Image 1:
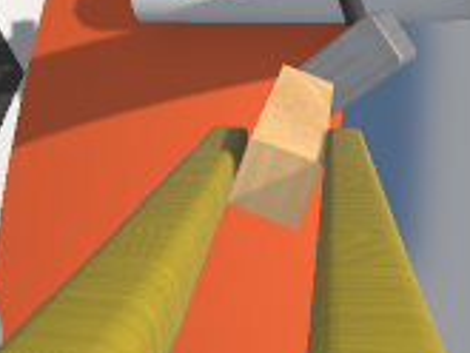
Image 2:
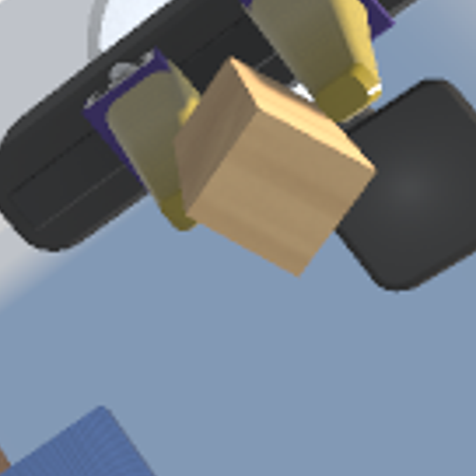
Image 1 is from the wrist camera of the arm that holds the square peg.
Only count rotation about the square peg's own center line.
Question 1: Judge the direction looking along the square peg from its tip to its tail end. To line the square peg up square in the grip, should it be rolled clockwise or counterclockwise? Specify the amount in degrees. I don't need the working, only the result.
21° clockwise
